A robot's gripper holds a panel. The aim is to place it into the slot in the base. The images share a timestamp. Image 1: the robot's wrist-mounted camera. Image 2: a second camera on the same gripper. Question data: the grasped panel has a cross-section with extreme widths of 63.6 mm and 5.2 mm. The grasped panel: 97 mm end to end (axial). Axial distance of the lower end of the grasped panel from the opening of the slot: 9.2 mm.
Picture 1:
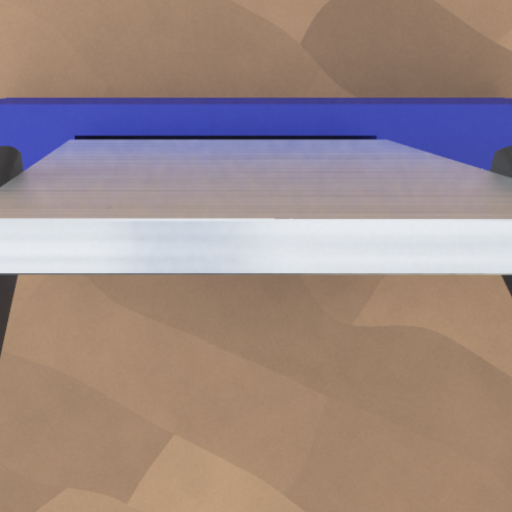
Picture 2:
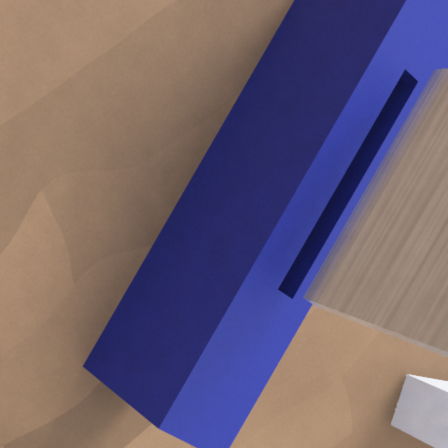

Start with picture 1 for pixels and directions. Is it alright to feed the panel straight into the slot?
Yes. It's lined up and straight, so slide it straight in.
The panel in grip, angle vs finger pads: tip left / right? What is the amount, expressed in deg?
Right, 0.1°
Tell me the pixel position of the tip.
[227, 152]
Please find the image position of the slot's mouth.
[225, 148]
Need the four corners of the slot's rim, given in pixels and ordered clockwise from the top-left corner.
[74, 135], [376, 135], [375, 161], [75, 161]
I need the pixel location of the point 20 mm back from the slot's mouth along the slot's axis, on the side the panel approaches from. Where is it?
[232, 157]
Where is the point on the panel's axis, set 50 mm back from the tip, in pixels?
[251, 183]
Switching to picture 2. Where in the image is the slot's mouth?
[348, 184]
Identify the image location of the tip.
[375, 188]
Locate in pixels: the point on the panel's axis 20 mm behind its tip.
[441, 199]
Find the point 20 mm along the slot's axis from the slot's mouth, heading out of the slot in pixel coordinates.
[408, 194]
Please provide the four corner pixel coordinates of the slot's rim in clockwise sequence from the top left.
[405, 69], [418, 81], [292, 299], [277, 289]
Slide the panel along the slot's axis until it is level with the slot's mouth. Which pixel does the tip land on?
[348, 184]
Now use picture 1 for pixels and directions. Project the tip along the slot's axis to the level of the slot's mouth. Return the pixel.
[224, 148]
